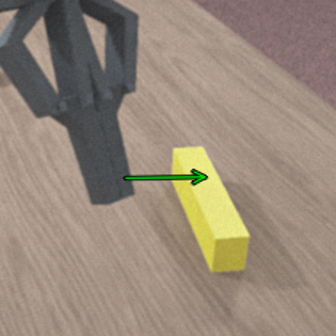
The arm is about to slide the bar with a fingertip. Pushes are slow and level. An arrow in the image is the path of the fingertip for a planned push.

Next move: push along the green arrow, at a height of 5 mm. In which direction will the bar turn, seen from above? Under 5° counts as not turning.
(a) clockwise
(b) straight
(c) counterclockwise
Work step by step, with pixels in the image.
The push goes from (125, 178) to (204, 177).
In the image, it goes mostly right.
The center of mass is at (206, 204). Projected to the push's height, it's at (205, 215).
The push's line passes above the center of mass.
Pushing right, above the center of mass, turns it clockwise.
Answer: a
